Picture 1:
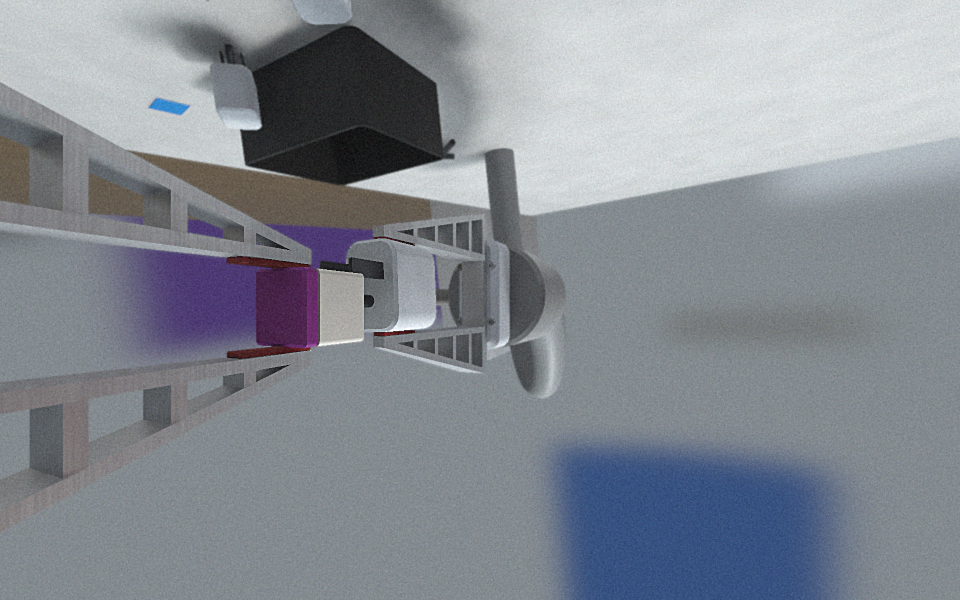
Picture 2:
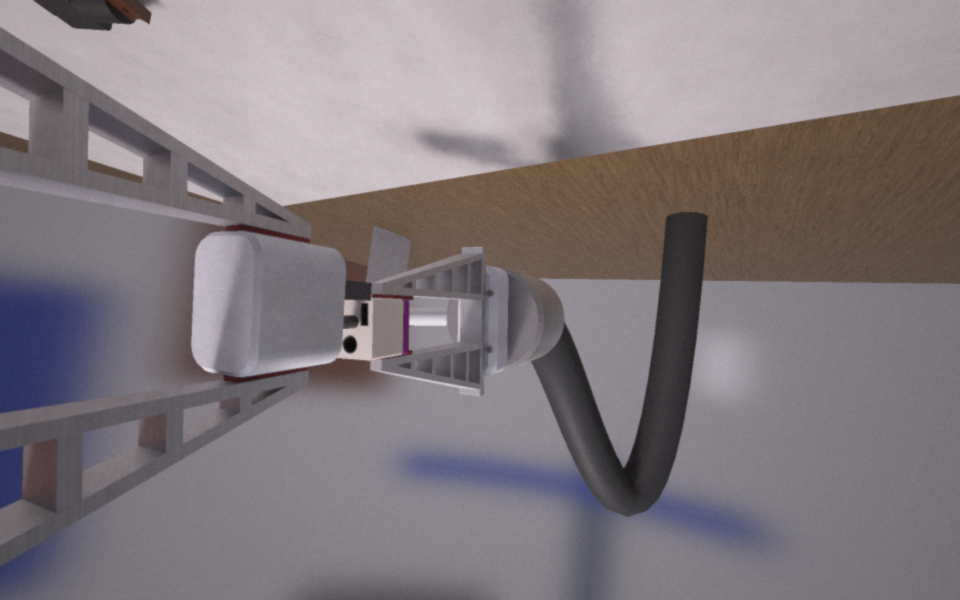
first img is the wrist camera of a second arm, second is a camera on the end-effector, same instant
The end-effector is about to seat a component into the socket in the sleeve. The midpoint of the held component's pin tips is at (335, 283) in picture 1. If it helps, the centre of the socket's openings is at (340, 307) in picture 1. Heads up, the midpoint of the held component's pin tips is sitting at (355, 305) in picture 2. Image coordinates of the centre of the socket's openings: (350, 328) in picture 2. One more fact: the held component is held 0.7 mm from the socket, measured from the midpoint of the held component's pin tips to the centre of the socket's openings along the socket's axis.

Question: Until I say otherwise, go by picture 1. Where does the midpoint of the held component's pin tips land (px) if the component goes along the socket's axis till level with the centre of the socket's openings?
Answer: (333, 282)

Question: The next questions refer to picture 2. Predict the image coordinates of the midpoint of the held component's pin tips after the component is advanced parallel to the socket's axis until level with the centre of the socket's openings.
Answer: (356, 305)

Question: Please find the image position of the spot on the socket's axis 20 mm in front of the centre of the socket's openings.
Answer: (305, 330)

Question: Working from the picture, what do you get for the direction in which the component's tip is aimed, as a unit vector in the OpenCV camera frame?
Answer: [0.38, 0.01, 0.92]

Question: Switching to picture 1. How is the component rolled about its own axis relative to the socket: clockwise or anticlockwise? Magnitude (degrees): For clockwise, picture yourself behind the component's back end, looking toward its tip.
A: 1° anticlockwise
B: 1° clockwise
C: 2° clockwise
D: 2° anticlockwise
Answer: C

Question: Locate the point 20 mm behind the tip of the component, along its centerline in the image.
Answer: (373, 286)

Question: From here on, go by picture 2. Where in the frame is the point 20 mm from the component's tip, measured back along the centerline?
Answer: (311, 304)

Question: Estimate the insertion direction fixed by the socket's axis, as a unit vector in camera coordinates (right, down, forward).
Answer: [0.38, 0.01, 0.92]

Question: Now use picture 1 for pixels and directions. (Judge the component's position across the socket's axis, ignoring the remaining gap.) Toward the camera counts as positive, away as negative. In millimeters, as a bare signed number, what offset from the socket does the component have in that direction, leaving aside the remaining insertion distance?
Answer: -3

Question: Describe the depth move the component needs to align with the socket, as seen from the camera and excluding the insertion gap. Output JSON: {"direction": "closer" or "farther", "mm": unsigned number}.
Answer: {"direction": "closer", "mm": 3}
